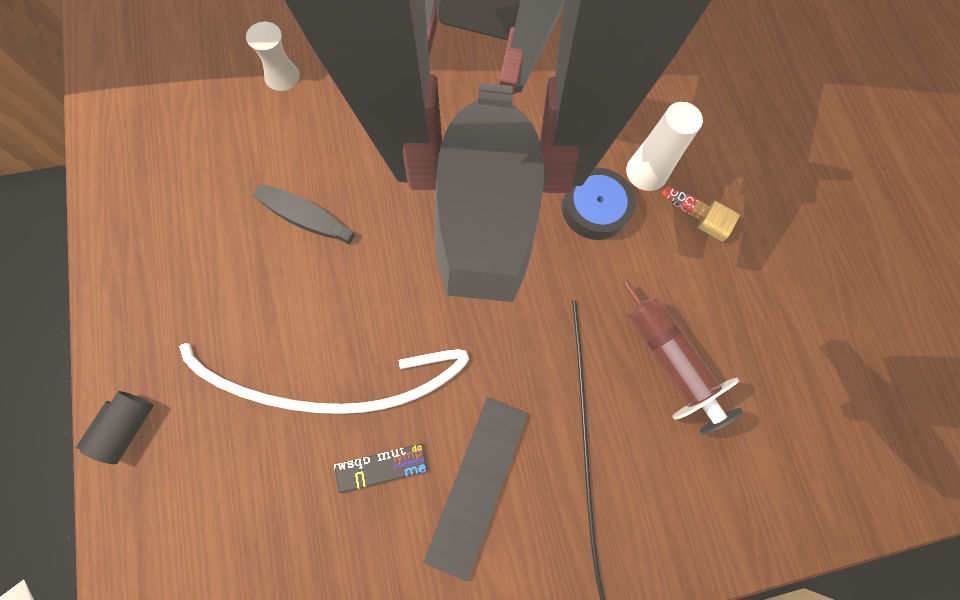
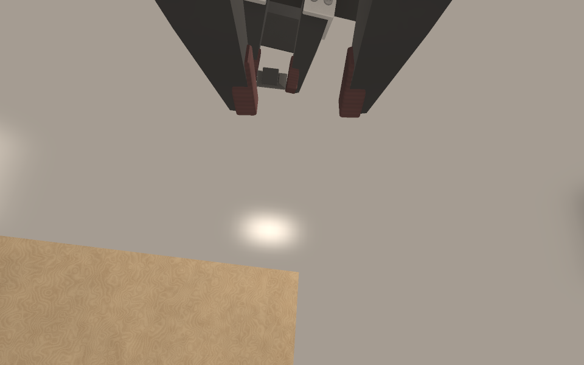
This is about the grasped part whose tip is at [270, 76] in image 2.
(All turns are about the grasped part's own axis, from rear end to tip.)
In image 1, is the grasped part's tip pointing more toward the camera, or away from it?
away
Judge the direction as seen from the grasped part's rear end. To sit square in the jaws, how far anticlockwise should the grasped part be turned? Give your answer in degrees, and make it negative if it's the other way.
5.0
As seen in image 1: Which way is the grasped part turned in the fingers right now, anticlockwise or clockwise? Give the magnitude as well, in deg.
clockwise, 5.0°
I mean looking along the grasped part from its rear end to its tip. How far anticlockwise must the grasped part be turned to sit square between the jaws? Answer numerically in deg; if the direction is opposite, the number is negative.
5.0
